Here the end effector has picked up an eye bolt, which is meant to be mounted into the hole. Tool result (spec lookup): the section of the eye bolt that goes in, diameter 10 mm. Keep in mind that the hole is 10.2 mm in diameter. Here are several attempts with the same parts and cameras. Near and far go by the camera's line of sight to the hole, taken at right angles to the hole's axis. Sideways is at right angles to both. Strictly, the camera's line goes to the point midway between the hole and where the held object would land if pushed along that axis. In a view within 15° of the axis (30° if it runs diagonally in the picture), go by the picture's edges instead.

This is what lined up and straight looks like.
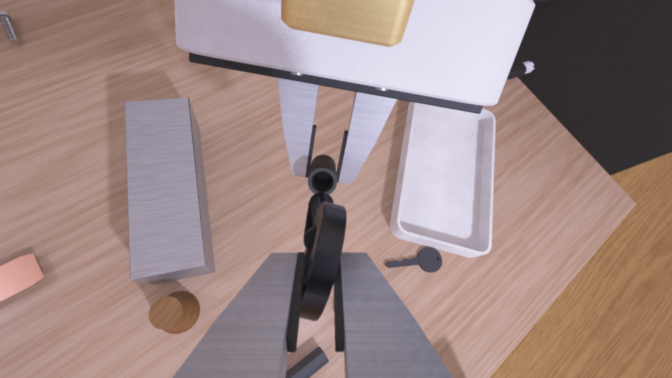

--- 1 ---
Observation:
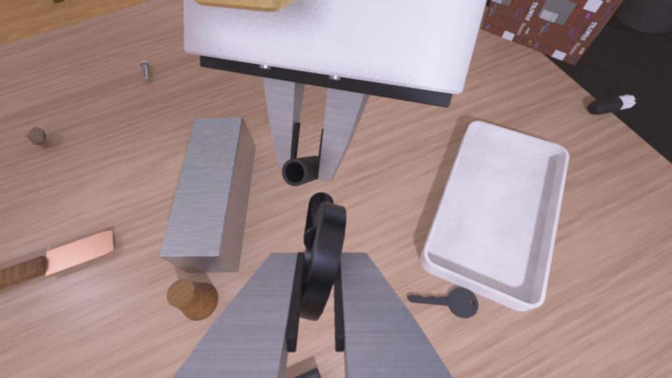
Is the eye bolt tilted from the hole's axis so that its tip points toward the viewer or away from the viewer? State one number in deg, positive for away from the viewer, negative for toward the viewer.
14
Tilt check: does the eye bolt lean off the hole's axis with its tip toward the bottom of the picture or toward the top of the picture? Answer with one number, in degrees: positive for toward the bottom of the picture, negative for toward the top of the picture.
-16
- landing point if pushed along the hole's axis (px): (343, 191)
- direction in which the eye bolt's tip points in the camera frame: [-0.01, -0.32, 0.95]

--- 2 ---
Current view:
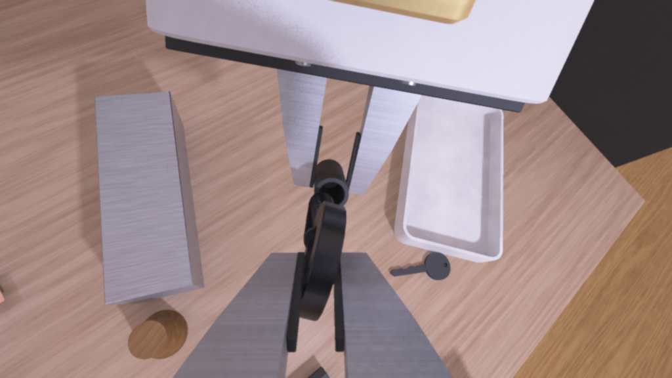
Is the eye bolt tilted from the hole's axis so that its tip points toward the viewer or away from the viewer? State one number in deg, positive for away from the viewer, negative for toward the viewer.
2
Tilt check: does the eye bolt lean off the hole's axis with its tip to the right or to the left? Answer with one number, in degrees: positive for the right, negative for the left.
2
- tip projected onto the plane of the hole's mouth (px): (321, 201)
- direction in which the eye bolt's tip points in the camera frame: [-0.01, -0.32, 0.95]

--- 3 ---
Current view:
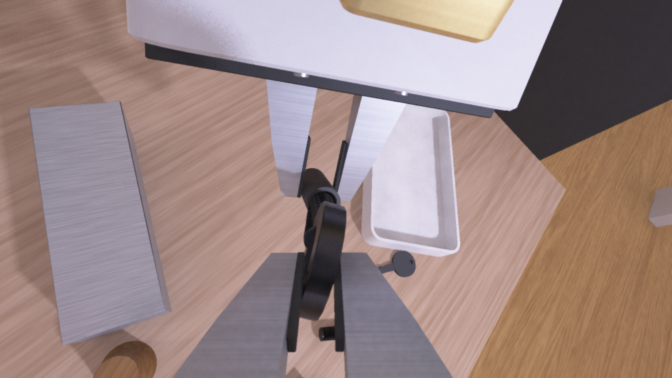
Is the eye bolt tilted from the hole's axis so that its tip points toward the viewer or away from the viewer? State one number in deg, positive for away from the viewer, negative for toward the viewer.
6
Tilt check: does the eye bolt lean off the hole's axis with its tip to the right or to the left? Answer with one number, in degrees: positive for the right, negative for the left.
11
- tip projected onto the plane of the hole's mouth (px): (320, 202)
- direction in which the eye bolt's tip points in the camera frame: [-0.01, -0.32, 0.95]

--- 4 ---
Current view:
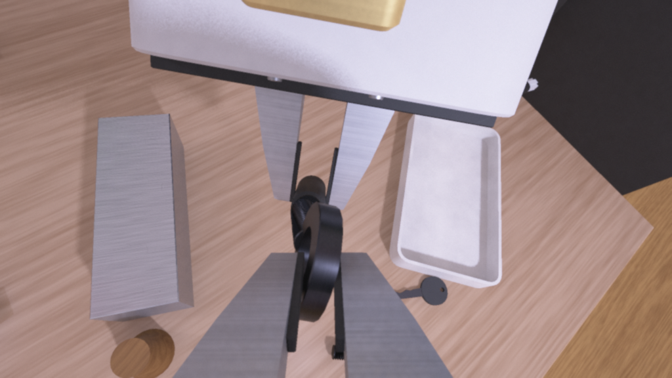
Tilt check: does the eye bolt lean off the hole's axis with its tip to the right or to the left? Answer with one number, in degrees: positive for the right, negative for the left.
-8
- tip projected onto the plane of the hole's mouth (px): (303, 207)
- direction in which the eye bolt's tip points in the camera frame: [-0.15, -0.26, 0.95]

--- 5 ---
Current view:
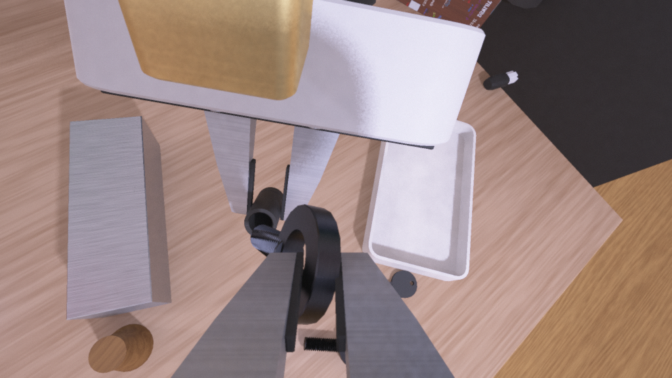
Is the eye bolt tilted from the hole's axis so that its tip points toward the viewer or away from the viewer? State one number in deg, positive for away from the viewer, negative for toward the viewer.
25
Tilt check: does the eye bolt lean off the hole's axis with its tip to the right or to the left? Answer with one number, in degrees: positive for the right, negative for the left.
-17
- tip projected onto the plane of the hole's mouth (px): (268, 222)
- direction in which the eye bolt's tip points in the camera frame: [-0.44, -0.03, 0.90]

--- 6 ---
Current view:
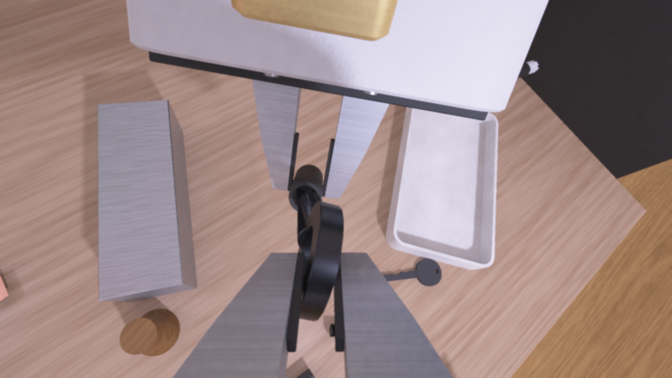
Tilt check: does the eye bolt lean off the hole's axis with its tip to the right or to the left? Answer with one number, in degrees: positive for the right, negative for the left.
-5
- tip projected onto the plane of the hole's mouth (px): (311, 195)
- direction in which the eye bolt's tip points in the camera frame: [-0.09, -0.32, 0.94]

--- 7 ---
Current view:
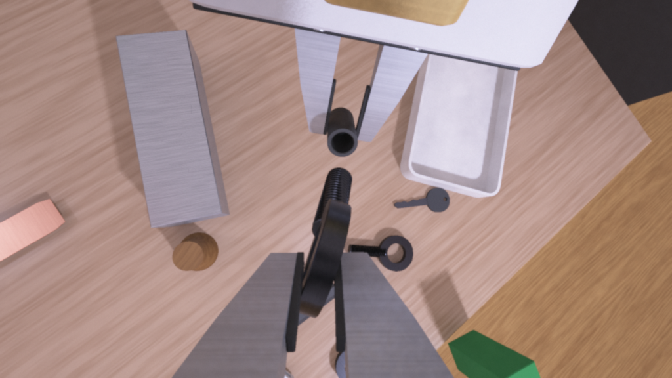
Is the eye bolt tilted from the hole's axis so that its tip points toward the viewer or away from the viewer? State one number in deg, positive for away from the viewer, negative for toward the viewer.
1
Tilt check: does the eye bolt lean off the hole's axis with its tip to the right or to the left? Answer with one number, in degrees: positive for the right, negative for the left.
8
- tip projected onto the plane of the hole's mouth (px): (337, 144)
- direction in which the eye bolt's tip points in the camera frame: [0.14, -0.54, 0.83]
